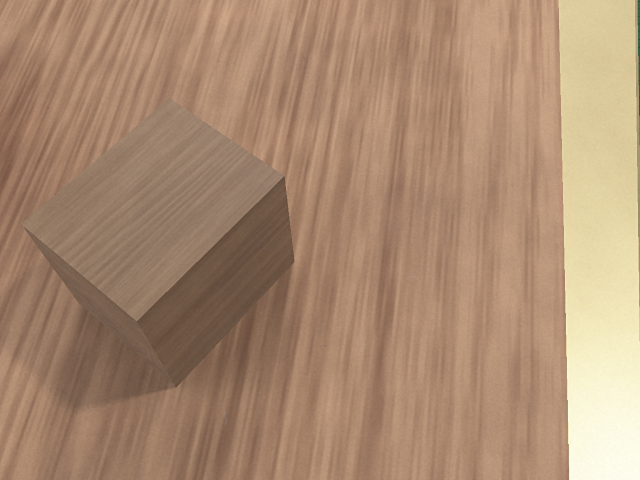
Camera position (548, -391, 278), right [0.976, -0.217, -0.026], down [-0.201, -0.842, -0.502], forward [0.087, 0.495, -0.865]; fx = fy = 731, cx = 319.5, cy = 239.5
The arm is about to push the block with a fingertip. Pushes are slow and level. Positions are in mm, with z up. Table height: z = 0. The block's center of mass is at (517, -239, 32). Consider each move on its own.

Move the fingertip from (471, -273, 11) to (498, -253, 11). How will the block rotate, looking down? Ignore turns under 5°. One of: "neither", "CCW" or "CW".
neither

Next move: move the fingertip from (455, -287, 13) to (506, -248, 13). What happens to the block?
It slides along with almost no turn.

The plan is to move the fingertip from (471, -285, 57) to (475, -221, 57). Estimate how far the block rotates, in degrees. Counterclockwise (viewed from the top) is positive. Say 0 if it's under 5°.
-23

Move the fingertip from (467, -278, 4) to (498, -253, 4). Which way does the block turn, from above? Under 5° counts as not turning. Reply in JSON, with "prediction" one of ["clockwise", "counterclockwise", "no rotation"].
{"prediction": "no rotation"}
